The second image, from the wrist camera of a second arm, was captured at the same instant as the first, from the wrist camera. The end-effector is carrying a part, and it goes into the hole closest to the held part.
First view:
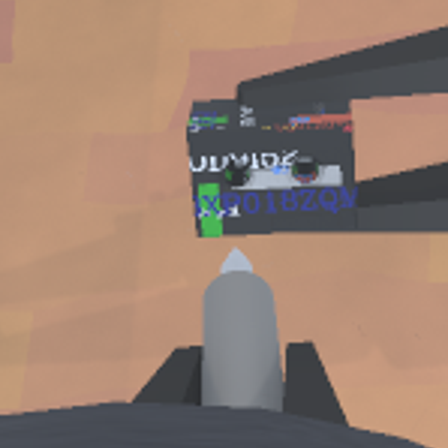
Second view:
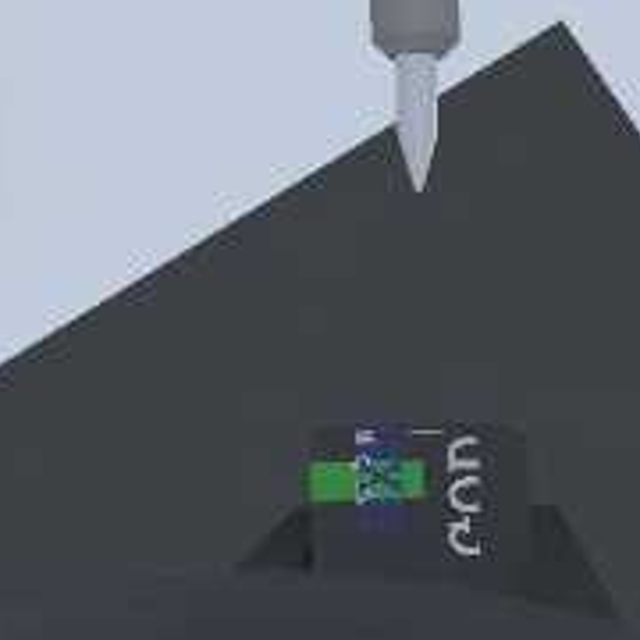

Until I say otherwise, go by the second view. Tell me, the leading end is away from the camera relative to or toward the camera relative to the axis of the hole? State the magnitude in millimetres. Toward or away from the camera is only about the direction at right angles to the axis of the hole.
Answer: 0.9 mm toward

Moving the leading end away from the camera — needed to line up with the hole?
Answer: Yes

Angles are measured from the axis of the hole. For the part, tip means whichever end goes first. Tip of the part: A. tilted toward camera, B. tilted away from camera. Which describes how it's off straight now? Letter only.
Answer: B

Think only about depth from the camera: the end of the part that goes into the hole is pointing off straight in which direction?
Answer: Away from the camera
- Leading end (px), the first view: [235, 249]
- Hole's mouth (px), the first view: [236, 176]
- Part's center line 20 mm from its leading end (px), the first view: [238, 305]
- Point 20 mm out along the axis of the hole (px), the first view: [231, 218]
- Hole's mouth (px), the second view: [436, 425]
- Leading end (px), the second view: [418, 191]
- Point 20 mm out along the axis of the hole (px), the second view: [433, 263]
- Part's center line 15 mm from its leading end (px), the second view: [416, 72]
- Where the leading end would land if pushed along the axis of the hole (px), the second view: [422, 425]
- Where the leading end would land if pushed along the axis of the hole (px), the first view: [241, 183]
